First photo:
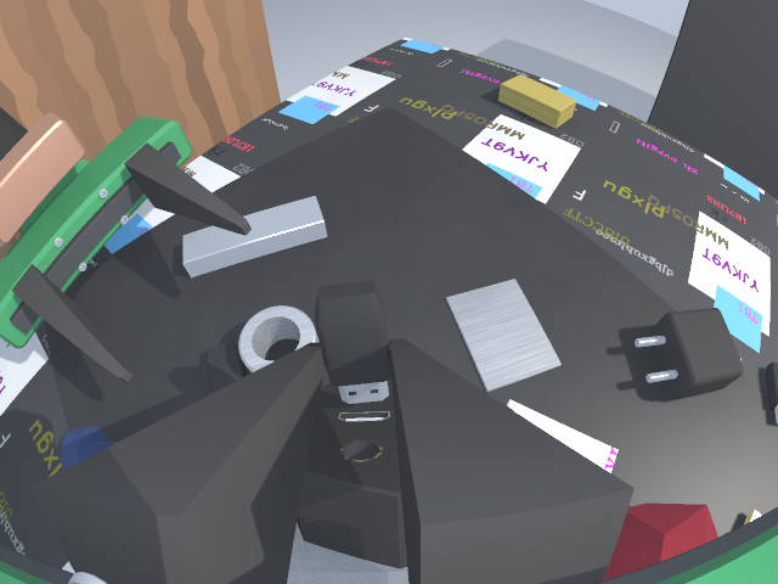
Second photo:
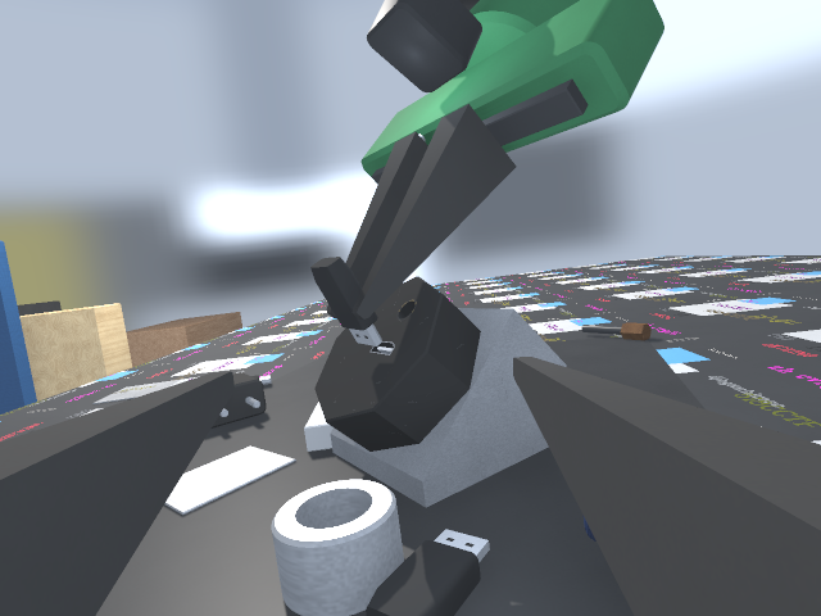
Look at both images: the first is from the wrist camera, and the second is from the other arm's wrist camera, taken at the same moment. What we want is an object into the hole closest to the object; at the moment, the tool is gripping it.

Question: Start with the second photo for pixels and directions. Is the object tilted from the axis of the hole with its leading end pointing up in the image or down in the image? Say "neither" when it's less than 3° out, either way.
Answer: Down
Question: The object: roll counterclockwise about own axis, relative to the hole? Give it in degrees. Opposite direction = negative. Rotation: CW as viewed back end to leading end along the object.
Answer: 1
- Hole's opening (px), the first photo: (364, 416)
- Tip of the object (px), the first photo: (365, 397)
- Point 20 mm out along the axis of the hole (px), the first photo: (359, 353)
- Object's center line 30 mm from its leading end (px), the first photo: (349, 312)
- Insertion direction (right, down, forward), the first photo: [0.04, 0.98, 0.19]
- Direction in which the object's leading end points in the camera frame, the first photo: [0.10, 0.87, 0.49]
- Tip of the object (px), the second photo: (371, 341)
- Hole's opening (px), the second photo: (383, 347)
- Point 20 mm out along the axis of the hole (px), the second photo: (347, 318)
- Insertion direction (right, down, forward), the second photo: [0.66, 0.60, 0.46]
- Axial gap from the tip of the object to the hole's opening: 5.8 mm
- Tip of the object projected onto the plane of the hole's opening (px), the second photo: (381, 349)
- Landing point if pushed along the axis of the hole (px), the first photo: (366, 414)
